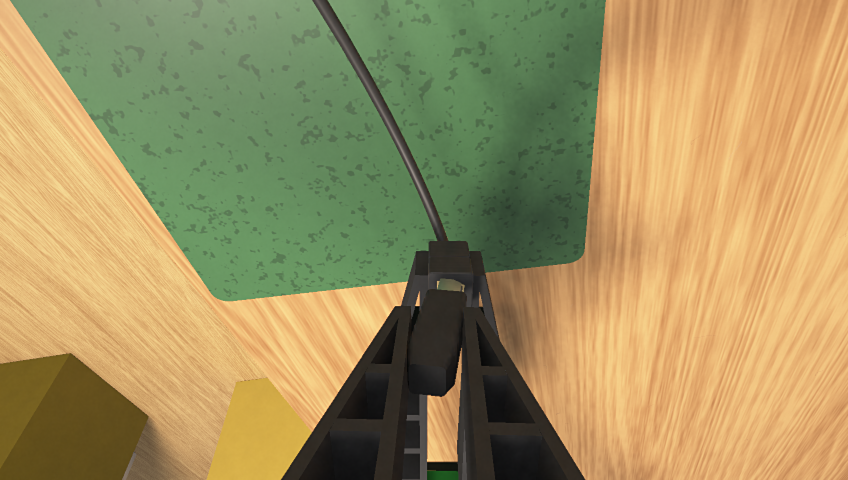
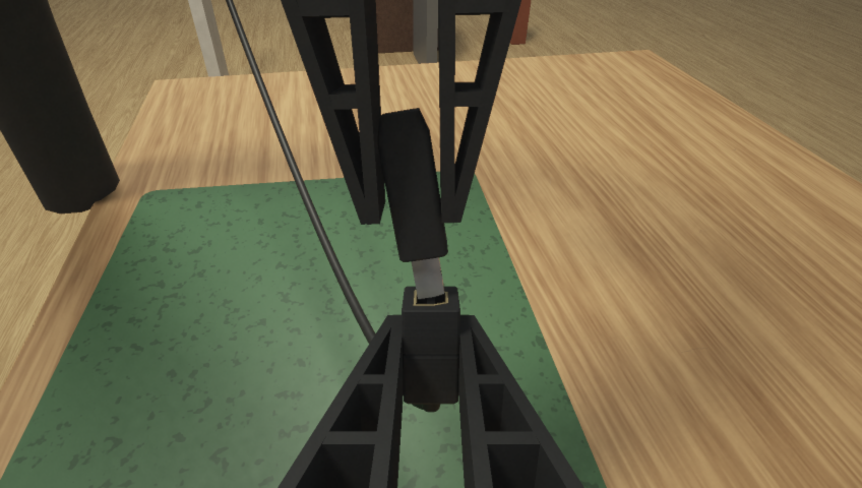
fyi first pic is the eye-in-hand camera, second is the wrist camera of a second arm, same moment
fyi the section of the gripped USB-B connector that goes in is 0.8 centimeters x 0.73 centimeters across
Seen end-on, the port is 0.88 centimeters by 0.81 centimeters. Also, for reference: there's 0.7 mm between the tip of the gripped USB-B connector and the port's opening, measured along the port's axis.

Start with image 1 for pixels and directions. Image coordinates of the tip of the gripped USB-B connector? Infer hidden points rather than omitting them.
(450, 289)
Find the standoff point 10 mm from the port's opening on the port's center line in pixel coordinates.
(451, 308)
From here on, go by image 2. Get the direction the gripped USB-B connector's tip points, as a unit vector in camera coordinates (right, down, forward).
[0.16, 0.93, 0.33]
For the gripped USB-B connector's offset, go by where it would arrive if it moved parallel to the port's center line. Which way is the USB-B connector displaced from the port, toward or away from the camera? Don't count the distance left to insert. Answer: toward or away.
away
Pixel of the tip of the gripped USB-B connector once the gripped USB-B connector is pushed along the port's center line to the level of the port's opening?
(431, 294)
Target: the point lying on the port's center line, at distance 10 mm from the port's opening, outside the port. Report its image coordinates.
(431, 263)
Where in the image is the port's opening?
(431, 297)
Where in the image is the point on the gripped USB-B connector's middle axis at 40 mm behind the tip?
(406, 149)
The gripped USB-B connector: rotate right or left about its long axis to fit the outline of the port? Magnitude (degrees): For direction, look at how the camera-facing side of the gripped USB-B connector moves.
0 degrees
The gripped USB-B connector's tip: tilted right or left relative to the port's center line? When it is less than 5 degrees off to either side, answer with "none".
right
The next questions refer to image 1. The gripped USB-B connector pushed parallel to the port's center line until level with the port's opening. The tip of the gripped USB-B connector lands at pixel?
(450, 288)
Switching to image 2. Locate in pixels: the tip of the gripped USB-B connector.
(431, 291)
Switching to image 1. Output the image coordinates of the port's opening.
(450, 293)
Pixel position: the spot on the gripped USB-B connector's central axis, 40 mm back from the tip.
(432, 358)
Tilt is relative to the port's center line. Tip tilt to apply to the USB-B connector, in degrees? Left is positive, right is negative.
+9°
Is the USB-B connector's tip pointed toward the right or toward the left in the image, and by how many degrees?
Toward the right, 9°
